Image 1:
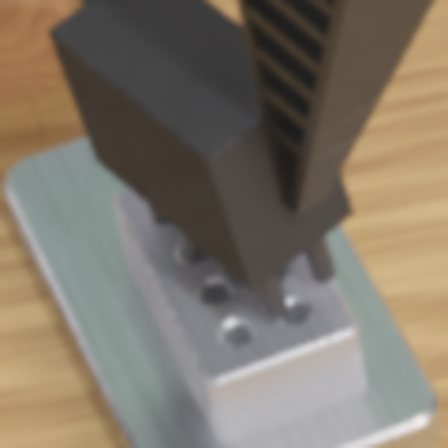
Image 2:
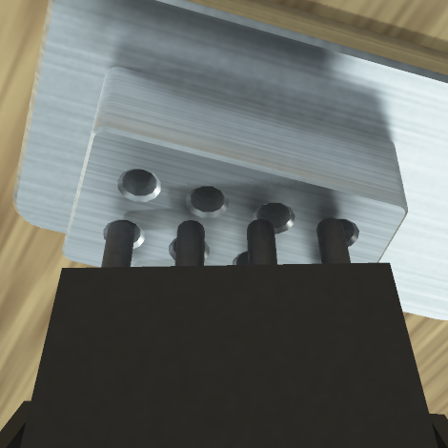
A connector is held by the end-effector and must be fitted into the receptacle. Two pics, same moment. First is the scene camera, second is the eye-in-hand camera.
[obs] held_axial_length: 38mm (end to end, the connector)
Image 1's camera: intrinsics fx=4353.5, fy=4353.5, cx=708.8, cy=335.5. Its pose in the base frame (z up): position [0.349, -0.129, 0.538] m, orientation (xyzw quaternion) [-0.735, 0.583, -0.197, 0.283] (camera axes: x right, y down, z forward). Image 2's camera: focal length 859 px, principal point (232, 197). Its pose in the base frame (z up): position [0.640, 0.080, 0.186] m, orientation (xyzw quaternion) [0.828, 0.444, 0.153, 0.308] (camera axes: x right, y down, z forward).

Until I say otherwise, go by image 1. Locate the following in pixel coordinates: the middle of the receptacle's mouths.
(232, 260)

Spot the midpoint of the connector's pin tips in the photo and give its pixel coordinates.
(243, 244)

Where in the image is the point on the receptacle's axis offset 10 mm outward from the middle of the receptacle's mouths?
(223, 209)

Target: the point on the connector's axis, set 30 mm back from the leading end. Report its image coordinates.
(192, 94)

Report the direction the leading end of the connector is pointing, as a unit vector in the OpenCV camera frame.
[0.13, 0.61, 0.78]

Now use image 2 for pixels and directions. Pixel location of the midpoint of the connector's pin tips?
(226, 257)

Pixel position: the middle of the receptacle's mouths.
(230, 234)

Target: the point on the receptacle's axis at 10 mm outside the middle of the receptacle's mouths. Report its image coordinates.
(228, 296)

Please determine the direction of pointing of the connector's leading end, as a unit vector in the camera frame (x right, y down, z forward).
[-0.01, -0.57, 0.82]

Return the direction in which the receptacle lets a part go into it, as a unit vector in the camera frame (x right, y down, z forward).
[0.02, -0.65, 0.76]

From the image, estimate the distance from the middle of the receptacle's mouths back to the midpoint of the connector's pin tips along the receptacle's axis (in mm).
2 mm

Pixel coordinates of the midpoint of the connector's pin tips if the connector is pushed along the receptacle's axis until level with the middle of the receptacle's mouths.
(226, 245)

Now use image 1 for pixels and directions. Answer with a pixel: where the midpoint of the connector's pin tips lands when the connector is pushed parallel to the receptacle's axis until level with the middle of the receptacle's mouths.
(245, 255)

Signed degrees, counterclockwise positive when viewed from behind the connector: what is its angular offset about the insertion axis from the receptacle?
+17.7

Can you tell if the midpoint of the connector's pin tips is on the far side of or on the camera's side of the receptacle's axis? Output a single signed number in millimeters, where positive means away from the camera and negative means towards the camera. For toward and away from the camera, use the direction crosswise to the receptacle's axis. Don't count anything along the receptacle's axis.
0

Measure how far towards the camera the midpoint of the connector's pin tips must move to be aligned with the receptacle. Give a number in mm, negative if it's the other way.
0

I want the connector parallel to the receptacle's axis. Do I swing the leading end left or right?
left

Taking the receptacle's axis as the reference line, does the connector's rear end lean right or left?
left

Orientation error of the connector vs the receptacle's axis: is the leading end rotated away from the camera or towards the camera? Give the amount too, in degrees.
away, 1.0 degrees

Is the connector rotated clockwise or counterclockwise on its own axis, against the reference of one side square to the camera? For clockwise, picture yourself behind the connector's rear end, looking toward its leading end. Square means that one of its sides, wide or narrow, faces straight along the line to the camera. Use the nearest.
counterclockwise
